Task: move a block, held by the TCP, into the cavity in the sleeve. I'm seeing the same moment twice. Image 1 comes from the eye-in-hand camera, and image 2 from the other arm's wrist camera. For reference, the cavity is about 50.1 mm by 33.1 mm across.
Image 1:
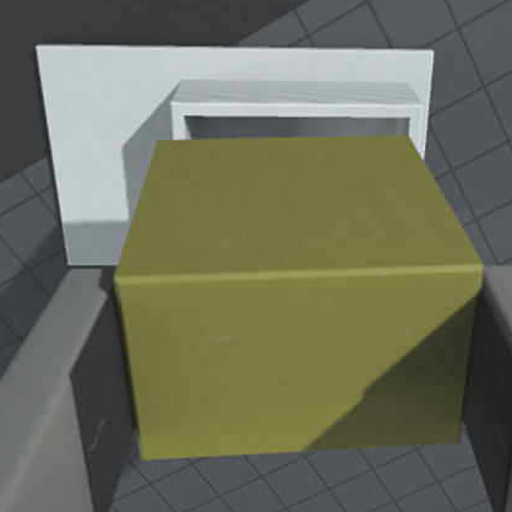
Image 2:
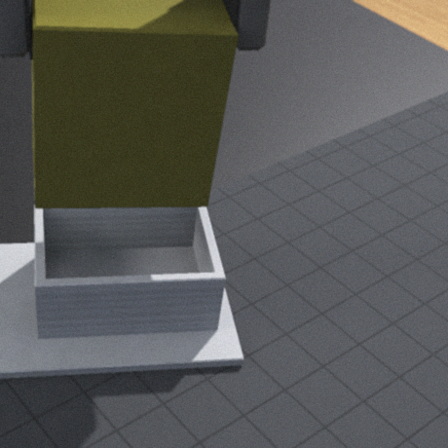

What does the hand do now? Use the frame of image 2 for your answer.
Swing the block's back end 2 degrees to the left, pivoting on its leading end. Move the block 3.2 mm to the right and 3.0 mm nearer to the camera. Then push it straight in.
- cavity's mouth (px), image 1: [297, 186]
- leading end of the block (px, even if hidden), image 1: [285, 210]
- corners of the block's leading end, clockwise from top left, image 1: [161, 142], [404, 136], [395, 270], [175, 278]
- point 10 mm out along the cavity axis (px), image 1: [298, 203]
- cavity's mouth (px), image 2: [125, 239]
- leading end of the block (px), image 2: [117, 175]
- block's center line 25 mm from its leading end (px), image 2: [123, 101]
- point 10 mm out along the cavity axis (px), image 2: [126, 213]
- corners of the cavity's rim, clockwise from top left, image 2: [42, 208], [197, 204], [215, 272], [44, 279]
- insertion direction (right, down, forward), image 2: [-0.06, 0.75, 0.66]
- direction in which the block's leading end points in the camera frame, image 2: [-0.10, 0.73, 0.68]
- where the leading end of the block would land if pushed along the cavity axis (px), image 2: [115, 232]
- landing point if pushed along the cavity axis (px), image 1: [284, 173]
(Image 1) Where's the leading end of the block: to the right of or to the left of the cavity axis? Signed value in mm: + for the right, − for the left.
-2.7
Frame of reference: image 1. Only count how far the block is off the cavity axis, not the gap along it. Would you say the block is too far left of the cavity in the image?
Yes
